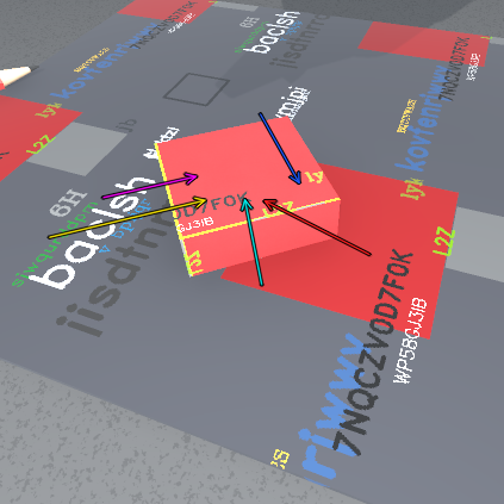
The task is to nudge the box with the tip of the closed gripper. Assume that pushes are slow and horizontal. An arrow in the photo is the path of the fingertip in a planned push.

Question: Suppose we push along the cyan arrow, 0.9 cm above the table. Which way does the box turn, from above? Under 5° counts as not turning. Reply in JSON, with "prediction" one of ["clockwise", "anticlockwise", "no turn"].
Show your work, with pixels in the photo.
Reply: The push goes from [261, 284] to [244, 199].
In the photo, it goes mostly up.
The center of mass is at [243, 189].
The push's line passes through the center of mass.
Pushing up, through the center of mass, slides it with almost no turn.
Answer: {"prediction": "no turn"}
